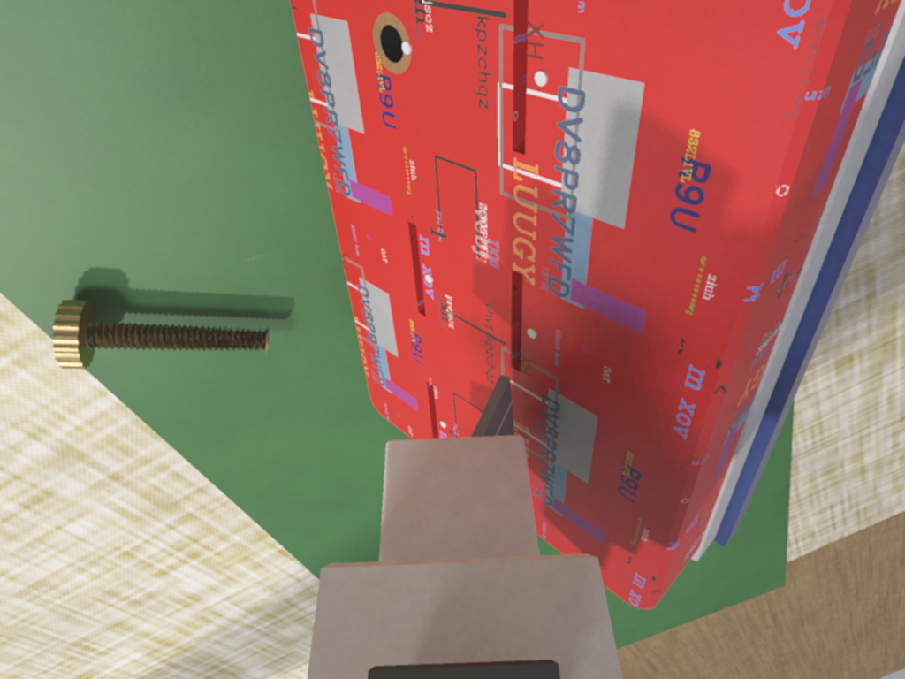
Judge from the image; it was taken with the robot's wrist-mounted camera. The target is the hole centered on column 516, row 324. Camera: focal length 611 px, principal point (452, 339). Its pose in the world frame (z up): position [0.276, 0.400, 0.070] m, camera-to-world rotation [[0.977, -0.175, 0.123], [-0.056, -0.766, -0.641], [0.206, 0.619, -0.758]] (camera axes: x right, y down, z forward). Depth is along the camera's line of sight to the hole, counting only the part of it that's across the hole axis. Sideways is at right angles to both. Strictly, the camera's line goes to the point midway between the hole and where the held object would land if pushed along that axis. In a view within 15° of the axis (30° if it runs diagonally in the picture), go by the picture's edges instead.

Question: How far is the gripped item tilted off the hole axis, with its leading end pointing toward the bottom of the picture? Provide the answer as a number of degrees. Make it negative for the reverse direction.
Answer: -23
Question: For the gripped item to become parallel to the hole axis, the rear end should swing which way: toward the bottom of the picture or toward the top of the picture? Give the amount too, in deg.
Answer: Up, 23°
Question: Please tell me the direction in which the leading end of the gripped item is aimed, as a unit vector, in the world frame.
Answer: [0.60, 0.23, -0.77]
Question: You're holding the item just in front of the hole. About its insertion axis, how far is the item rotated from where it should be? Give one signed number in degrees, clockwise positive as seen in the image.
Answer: +5°
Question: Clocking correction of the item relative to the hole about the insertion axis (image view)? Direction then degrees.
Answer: CCW 5 deg
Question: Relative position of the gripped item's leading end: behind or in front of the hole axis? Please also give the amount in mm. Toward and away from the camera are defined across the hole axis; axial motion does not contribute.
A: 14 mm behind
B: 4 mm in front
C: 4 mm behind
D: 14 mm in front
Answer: A
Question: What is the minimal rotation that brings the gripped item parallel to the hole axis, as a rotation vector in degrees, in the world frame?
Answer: [-7, -18, -11]
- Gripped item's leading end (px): (508, 406)
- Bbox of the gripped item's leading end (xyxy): [500, 373, 514, 435]
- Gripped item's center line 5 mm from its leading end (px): (499, 426)
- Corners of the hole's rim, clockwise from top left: (511, 269), (522, 274), (520, 372), (511, 366)
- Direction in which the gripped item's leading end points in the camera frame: [0.41, -0.76, 0.51]
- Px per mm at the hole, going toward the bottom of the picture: 5.1
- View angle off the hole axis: 53°
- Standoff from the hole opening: 5 mm
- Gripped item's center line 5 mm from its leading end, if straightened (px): (492, 420)
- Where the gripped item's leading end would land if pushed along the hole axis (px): (522, 394)
